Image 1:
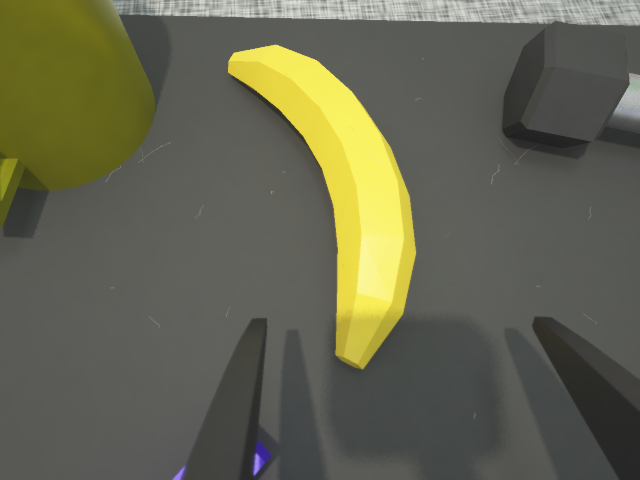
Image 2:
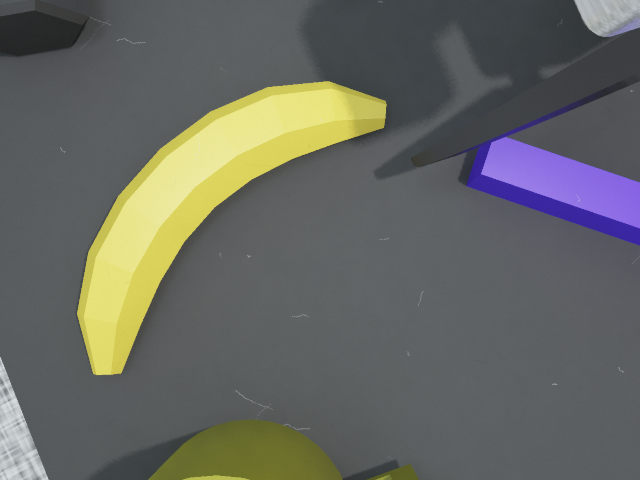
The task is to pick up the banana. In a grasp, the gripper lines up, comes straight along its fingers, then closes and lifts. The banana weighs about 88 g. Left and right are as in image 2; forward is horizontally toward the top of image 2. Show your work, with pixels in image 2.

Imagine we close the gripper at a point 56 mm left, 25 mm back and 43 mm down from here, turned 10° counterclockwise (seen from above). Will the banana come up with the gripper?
Open fingertips: [180, 77] and [281, 229]
Their height above the table: 8 mm
Way in: clear.
The fingers overlap it by 32 mm from their tips.
Width at the pads: 34 mm
Once gripped, the pads press on it about 10° from head-on.
Weight: about 88 g
Center of mass: [201, 192]
The pads can hold that.
Answer: Yes
